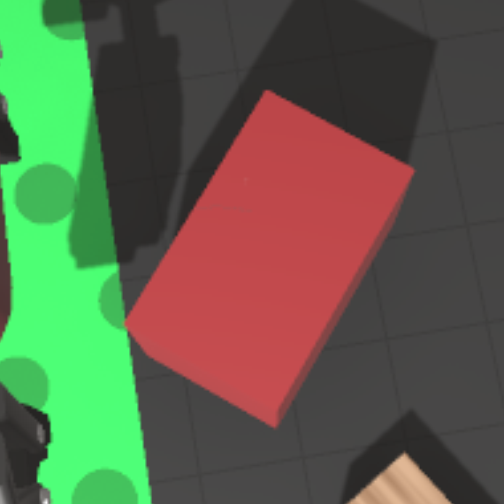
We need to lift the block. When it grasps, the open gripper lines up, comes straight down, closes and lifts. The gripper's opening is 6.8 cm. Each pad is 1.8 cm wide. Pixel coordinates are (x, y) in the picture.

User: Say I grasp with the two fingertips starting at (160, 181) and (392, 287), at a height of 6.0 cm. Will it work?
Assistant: No.
